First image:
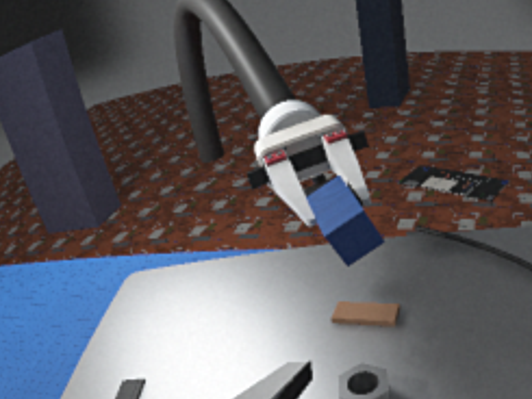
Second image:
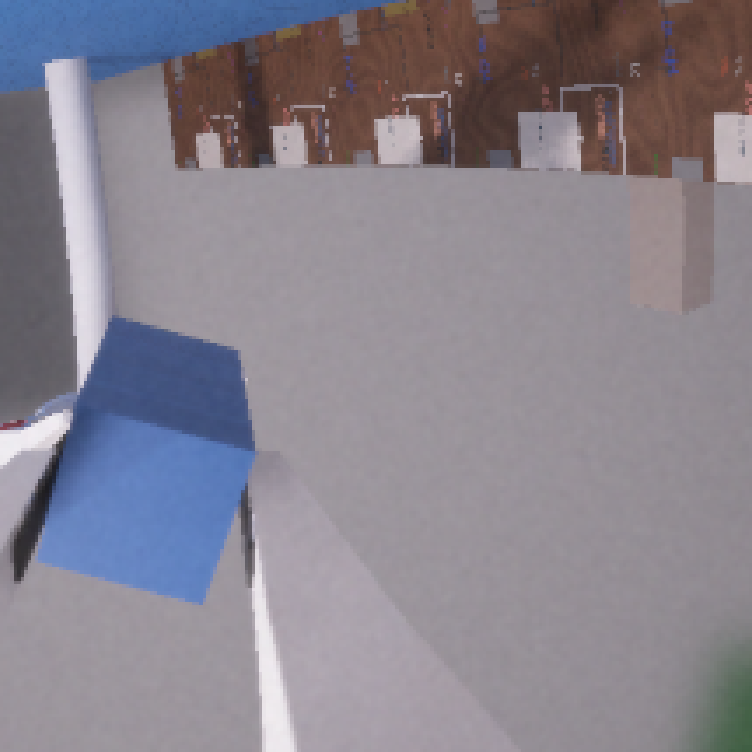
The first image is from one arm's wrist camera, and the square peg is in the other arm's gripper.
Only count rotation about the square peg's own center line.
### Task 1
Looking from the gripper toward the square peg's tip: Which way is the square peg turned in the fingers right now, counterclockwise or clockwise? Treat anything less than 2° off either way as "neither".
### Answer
Clockwise
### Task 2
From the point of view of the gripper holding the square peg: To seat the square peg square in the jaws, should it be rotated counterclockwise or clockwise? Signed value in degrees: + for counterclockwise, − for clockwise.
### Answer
16
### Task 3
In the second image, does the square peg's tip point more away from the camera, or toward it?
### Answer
Away
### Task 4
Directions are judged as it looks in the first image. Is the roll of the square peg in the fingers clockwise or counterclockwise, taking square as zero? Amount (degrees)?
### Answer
16° counterclockwise
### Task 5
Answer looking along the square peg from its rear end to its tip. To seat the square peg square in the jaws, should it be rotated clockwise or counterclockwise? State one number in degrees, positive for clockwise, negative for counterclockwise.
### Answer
-16
